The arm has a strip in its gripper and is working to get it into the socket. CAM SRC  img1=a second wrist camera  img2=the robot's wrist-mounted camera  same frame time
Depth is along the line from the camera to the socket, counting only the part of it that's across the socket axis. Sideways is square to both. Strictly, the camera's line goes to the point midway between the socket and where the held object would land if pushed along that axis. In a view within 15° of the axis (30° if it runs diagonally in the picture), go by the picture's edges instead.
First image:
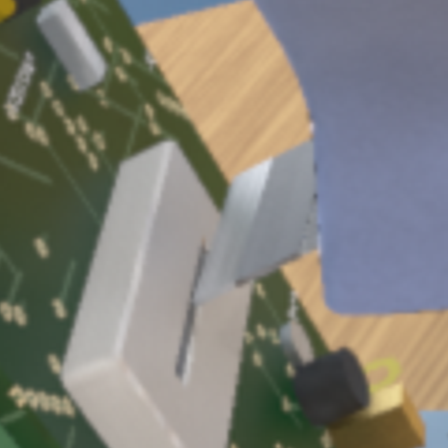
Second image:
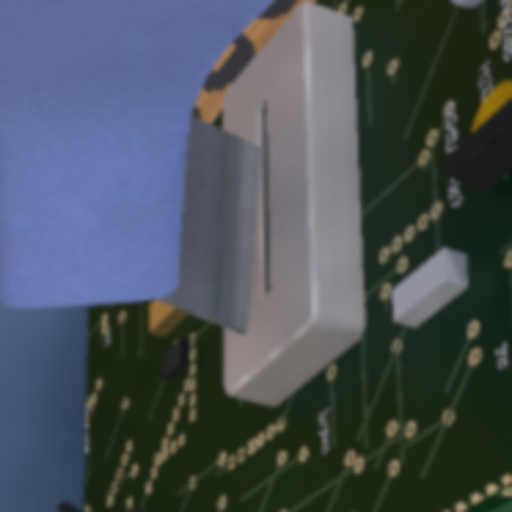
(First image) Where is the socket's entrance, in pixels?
[194, 308]
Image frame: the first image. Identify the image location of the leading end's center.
[215, 239]
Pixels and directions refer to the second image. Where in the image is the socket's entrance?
[263, 197]
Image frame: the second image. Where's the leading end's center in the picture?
[253, 239]
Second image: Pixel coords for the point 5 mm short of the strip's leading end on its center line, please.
[204, 218]
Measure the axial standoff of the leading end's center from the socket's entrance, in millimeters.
2.3
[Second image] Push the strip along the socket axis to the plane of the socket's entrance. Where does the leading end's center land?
[276, 246]
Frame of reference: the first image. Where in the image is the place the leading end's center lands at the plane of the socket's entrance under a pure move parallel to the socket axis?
[191, 250]
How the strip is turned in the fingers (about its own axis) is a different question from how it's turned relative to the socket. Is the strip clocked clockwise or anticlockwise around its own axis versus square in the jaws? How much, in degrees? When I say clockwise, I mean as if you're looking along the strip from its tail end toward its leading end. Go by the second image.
15.4° clockwise
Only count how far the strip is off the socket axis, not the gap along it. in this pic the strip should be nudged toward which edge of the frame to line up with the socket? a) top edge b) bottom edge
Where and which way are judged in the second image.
a
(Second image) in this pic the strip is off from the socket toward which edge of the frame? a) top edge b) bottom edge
b
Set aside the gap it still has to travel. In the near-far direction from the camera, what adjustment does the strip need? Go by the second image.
Move it farther from the camera.
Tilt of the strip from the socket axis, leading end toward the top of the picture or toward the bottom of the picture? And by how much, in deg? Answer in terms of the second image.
5.7° down
